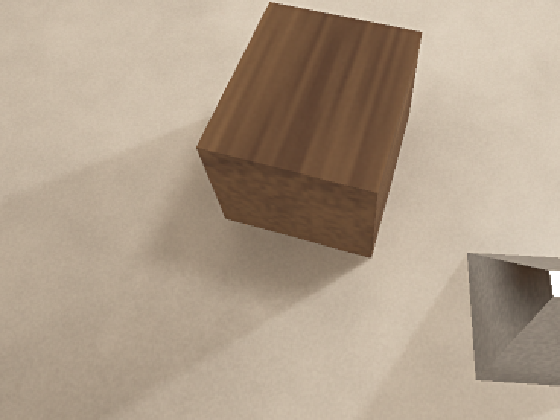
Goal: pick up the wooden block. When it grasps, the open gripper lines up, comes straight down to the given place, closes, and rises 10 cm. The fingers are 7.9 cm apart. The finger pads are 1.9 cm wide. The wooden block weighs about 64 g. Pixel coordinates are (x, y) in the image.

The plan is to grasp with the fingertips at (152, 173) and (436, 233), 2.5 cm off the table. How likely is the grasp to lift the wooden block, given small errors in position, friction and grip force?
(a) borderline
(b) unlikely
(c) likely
c
